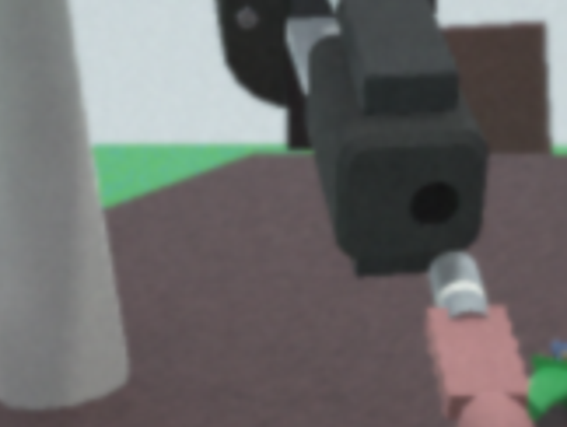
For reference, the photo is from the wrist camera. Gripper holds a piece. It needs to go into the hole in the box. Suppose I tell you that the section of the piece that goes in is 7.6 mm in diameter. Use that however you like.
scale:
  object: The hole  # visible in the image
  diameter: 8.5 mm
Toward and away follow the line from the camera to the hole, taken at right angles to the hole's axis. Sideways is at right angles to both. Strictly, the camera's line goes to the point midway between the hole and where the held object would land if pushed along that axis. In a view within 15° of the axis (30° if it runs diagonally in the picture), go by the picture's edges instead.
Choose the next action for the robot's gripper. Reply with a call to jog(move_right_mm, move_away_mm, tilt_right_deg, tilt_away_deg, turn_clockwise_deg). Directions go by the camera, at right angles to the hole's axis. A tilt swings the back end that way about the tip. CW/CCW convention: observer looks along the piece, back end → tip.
jog(1.2, 0.9, 3, 1, 0)
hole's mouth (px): (435,205)
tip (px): (452,271)
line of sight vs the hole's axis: 32 degrees
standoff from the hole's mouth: 22 mm
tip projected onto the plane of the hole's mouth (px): (427,203)
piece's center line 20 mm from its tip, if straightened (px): (480,344)
